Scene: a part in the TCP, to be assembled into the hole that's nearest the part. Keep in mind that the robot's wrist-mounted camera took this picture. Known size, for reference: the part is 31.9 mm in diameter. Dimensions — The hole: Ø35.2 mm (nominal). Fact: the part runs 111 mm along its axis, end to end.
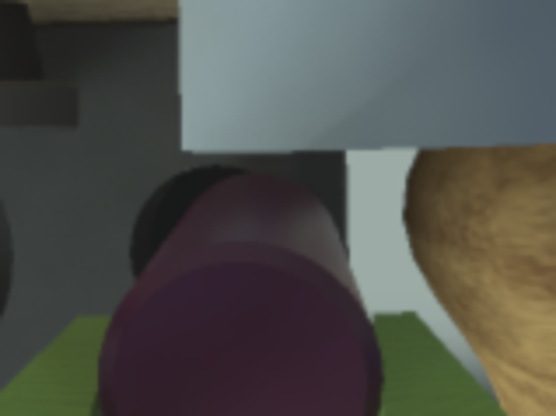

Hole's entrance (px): (217, 253)
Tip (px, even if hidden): (257, 253)
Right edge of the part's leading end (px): (329, 253)
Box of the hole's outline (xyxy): [130, 165, 305, 339]
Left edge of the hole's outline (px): (130, 252)
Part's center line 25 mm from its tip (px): (255, 272)
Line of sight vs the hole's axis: 7°
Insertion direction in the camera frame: [0.04, 0.03, 1.00]
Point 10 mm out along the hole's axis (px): (213, 258)
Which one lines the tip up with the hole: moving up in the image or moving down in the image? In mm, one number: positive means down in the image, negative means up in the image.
0
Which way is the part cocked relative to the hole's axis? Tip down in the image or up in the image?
Up
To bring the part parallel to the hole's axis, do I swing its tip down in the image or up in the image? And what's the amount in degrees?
2° down
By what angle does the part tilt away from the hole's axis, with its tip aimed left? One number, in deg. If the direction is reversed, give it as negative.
1
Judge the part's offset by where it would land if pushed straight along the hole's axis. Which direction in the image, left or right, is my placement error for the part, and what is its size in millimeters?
Right, 8 mm
